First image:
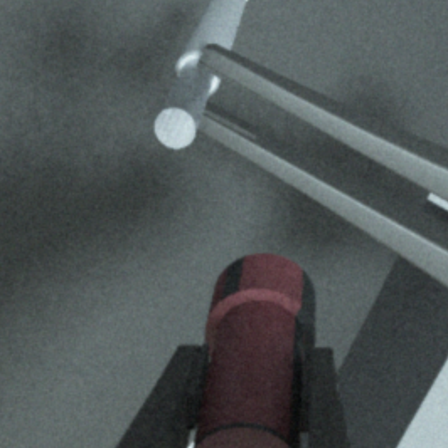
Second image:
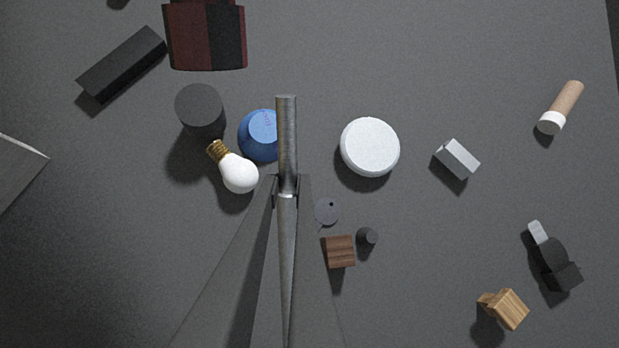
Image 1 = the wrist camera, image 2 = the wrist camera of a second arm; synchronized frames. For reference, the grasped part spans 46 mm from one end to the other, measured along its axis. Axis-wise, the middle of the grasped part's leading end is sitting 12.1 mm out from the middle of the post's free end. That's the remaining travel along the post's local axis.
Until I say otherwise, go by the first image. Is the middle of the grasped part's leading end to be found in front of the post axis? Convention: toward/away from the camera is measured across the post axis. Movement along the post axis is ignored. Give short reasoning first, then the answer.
The first image: leading end at (264, 298), post at (175, 128)
The second image: leading end at (210, 67), post at (285, 95)
Let g be the gap along the axis, d the offset away from the first image's camera, and s the offset to the right in the first image
s ≈ 20.8 mm
In the first image it looks 20.0 mm out along the axis: 0.34 g + 0.92 d - 0.2 s = 20.0
In the second image it looks 6.9 mm out along the axis: 0.98 g - 0.04 d - 0.2 s = 6.9
Solving: g = 12.2 mm, d = 21.8 mm
Final answer: No

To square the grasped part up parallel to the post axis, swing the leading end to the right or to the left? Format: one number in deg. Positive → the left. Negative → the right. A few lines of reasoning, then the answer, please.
Leading end at (264, 298)
30 mm back along its center line: (252, 399)
If it were straight, that would be at (256, 402)
The difference has a component of 4.0 px to the left
At about 7.01 px/mm, that's 4.0 / 7.01 = 0.6 mm
Its tail end leans asin(0.6 / 30) = 1° that way, so its leading end points to the right
Final answer: 1

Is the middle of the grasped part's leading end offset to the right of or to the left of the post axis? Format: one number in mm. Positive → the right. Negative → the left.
20.8
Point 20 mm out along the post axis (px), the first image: (157, 171)
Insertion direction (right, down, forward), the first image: [0.00, -0.54, 0.84]
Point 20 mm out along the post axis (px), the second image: (283, 28)
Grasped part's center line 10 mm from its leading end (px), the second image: (205, 21)
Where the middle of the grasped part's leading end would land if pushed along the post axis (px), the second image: (216, 116)
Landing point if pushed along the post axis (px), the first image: (267, 267)
